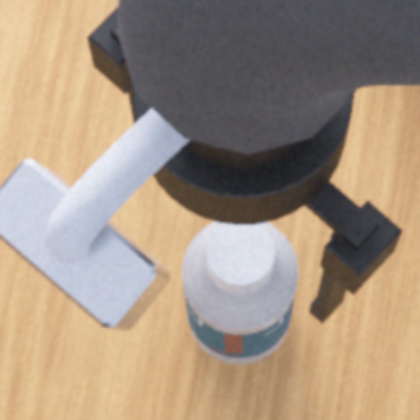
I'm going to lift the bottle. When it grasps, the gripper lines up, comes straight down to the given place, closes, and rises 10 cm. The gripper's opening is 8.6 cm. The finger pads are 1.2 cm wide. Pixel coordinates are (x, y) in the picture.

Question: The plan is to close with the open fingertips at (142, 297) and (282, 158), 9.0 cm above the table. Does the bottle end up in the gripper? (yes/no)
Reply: no
